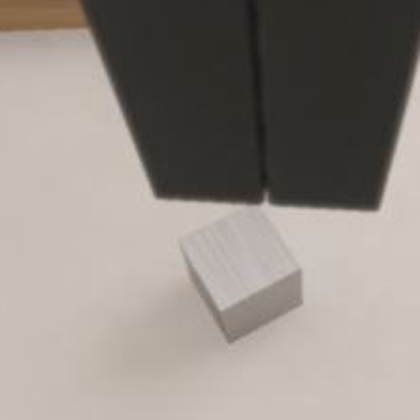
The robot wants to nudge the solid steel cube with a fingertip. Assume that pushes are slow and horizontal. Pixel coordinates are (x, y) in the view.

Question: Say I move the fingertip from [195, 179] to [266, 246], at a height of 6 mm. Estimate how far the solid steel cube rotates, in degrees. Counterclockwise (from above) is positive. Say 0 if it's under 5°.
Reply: -35
